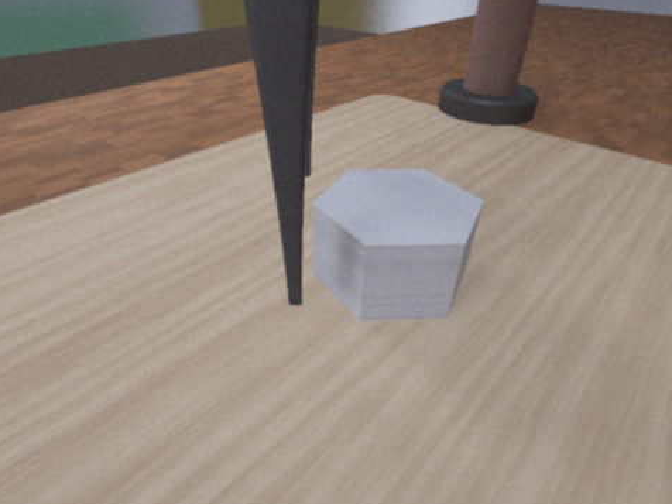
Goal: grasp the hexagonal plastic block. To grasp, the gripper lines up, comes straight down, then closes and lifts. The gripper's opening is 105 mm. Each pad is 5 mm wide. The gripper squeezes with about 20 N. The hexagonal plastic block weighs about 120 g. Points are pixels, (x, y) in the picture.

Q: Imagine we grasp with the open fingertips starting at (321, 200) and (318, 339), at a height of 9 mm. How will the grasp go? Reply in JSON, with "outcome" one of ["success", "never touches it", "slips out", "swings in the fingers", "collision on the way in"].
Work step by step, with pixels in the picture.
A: Way in: clear.
The fingers overlap it by 29 mm from their tips.
They meet a corner or a slope.
That's too steep for friction to hold.
Answer: {"outcome": "slips out"}
